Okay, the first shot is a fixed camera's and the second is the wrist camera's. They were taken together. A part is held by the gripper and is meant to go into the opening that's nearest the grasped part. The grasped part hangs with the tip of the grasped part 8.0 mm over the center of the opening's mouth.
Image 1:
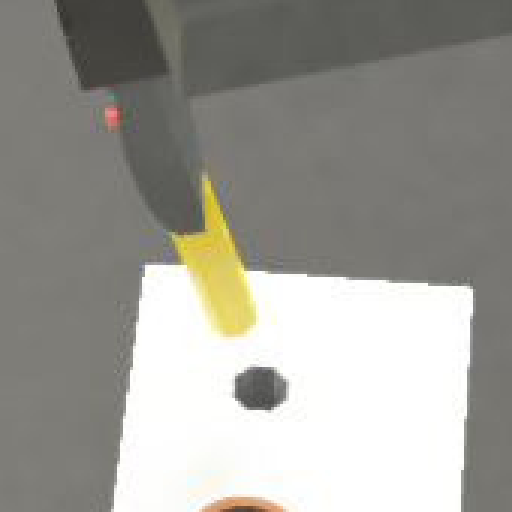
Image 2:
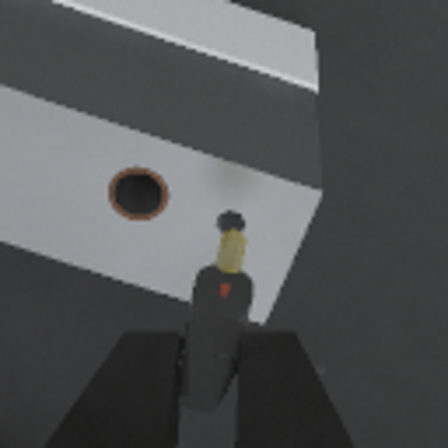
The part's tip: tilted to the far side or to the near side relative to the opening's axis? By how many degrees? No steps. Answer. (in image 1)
6° to the far side

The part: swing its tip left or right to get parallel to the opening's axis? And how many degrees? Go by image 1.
13° left

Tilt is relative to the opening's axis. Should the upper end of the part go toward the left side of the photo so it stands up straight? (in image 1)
No
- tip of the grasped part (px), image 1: (234, 318)
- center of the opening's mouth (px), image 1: (260, 387)
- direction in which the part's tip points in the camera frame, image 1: [0.22, 0.57, 0.79]
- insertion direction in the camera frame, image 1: [0.00, 0.66, 0.75]
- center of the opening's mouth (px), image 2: (230, 223)
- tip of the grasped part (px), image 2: (233, 241)
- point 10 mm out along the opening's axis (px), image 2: (228, 260)
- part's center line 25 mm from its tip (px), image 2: (220, 303)
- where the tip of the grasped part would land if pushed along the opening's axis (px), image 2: (234, 212)
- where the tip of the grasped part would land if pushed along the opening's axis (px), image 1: (233, 386)

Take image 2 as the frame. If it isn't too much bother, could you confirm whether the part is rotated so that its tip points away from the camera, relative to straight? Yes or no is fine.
Yes

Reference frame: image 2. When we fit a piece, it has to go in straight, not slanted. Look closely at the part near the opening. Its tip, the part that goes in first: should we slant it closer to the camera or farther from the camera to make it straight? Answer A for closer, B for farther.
A
